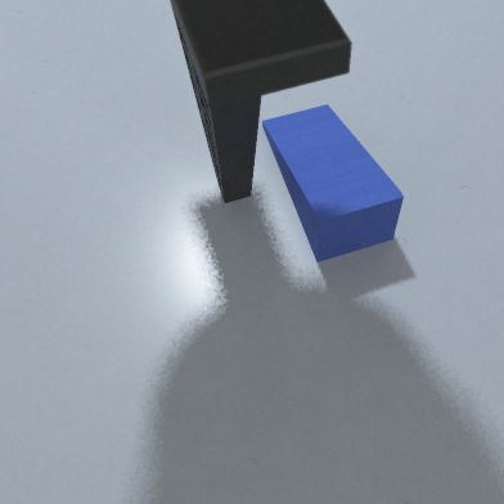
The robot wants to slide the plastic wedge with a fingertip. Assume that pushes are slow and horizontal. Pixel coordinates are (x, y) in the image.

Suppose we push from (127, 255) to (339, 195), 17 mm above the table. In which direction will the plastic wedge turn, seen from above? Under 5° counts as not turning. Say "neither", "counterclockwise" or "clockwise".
counterclockwise
